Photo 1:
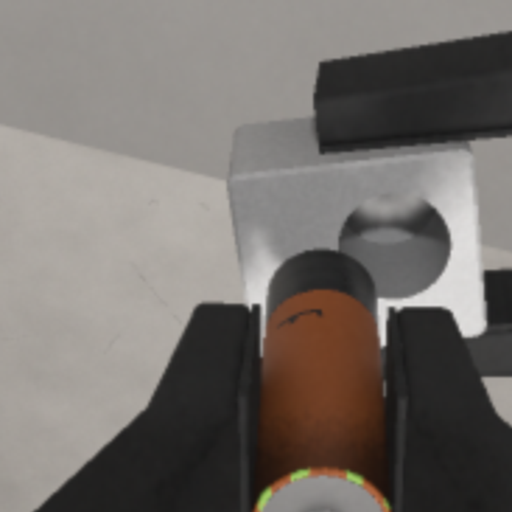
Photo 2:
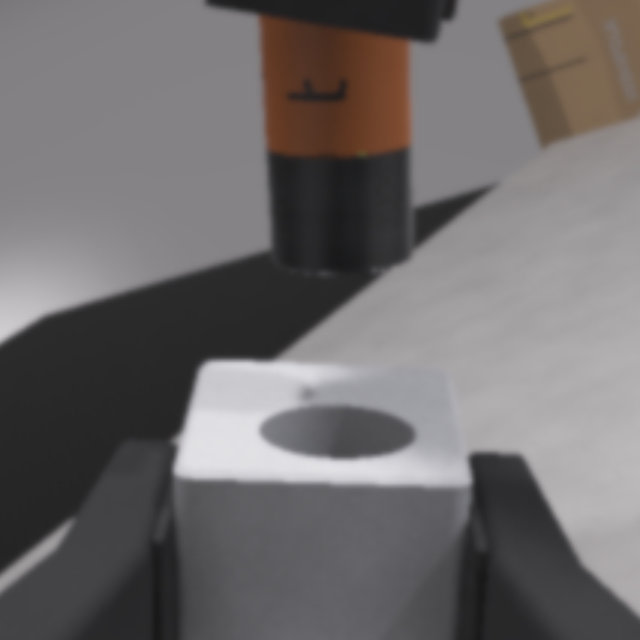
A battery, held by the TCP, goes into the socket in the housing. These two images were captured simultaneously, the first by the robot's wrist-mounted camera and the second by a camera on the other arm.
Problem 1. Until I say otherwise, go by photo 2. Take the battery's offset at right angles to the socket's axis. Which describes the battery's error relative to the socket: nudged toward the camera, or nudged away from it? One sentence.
It's nudged away from the camera.
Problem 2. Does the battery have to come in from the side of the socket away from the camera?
Yes
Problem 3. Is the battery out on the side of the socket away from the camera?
Yes
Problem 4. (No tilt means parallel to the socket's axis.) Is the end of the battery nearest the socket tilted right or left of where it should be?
right
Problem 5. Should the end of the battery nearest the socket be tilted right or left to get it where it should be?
left
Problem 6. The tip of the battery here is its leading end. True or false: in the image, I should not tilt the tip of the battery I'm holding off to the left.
False
